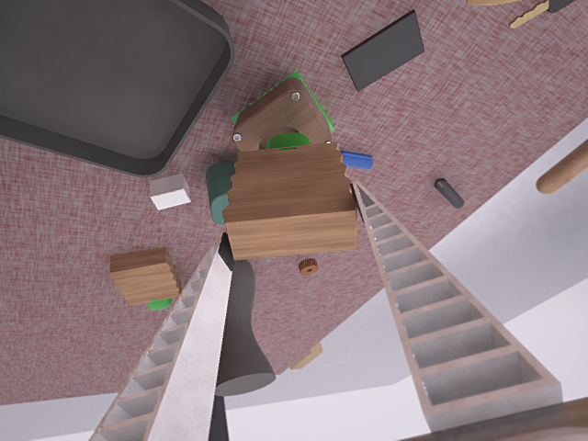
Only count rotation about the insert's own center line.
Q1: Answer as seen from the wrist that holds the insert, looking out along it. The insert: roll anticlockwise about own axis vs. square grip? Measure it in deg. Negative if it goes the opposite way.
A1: -18

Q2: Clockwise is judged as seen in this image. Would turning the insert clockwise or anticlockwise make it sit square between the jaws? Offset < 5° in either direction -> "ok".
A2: anticlockwise

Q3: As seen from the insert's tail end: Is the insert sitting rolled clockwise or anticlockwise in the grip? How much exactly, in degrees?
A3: 18° clockwise
